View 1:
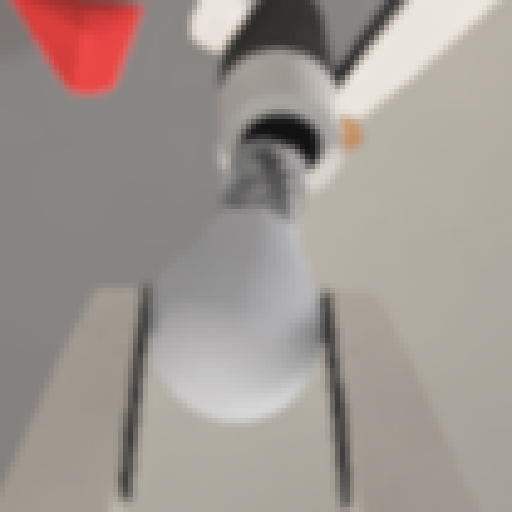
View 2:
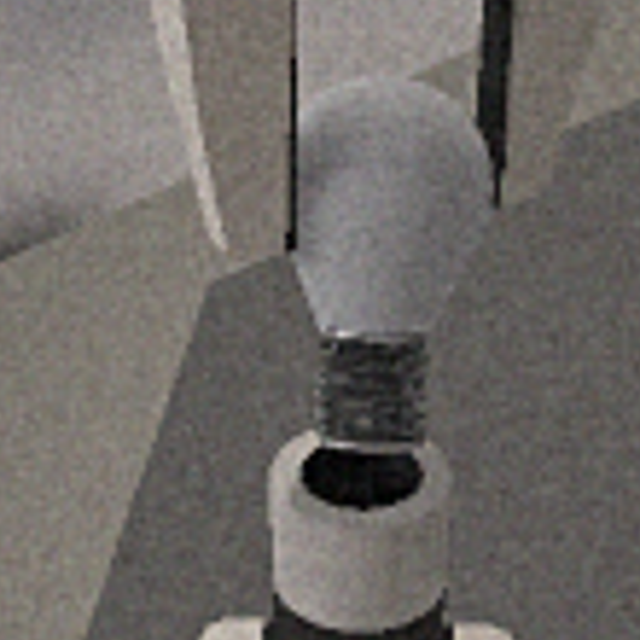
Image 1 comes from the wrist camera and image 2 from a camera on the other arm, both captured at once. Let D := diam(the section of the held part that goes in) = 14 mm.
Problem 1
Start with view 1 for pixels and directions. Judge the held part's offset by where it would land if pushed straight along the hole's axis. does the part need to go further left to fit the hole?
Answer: no
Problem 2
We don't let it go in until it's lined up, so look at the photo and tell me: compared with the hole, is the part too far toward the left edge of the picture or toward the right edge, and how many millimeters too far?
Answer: Toward the left edge, 2.1 mm
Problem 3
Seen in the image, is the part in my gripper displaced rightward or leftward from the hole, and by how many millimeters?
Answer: Leftward, 2.1 mm
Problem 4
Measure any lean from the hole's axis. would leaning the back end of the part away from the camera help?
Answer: no
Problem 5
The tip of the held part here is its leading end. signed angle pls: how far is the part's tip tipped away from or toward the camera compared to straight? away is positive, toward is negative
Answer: -17°
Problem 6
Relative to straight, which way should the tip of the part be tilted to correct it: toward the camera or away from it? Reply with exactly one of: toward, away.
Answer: away
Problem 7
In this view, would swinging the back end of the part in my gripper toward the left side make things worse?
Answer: Yes
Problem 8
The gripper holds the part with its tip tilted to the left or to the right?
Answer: The tip is tilted to the right.
